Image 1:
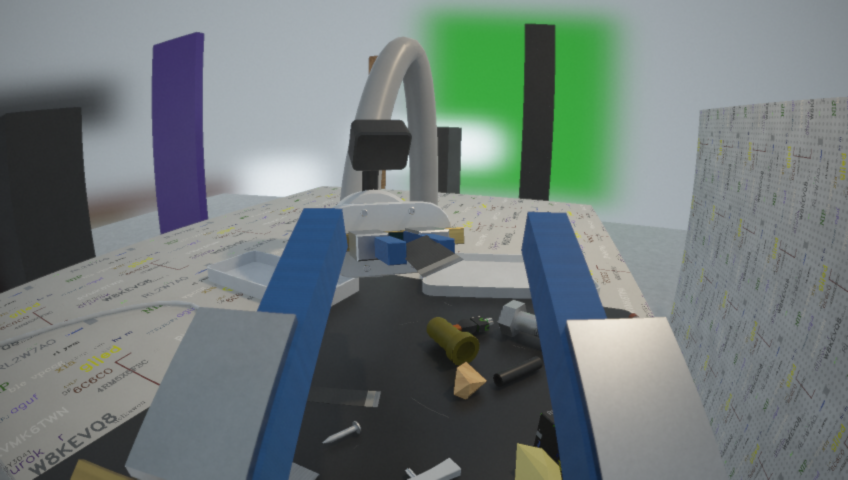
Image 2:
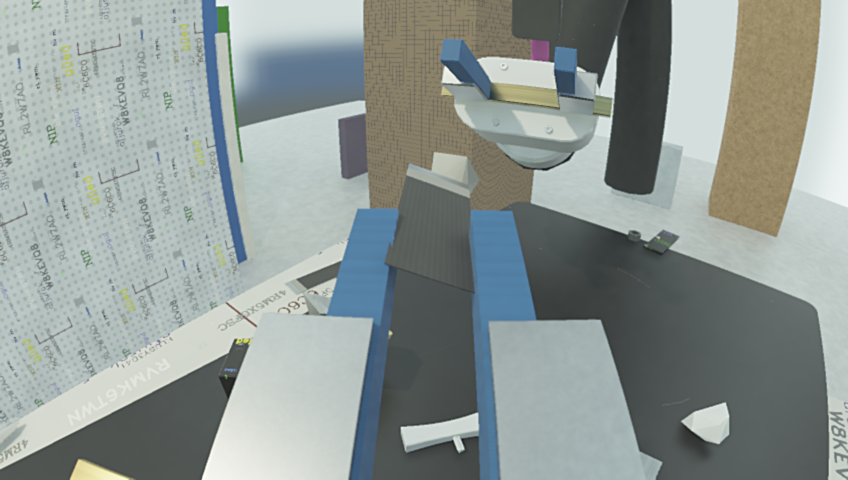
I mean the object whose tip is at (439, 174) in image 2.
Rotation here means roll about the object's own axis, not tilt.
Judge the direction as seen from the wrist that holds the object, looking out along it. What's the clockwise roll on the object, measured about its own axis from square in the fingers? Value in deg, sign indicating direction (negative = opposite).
+20.0
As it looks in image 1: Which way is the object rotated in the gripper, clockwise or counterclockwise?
Counterclockwise
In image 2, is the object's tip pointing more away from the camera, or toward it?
Away
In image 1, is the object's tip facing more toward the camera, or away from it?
Toward
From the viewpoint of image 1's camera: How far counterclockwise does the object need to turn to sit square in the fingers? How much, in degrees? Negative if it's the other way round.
-20.0
